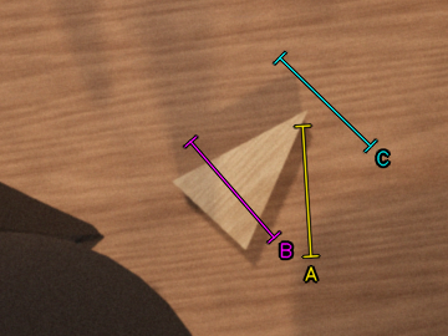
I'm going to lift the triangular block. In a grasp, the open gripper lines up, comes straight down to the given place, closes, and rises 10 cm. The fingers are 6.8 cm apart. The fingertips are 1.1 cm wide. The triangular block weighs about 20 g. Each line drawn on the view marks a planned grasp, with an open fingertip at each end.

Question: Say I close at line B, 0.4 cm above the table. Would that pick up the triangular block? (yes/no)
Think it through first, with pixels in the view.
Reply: Open fingertips: (190, 141) and (274, 237)
Way in: clear.
The fingers overlap it by 1.4 cm from their tips.
Width at the pads: 4.1 cm
Once gripped, the pads press on it about 20° from head-on.
Weight: about 20 g
Center of mass: (242, 181), 0.8 cm horizontally from the middle of where it's gripped
The pads can hold that.
Answer: yes
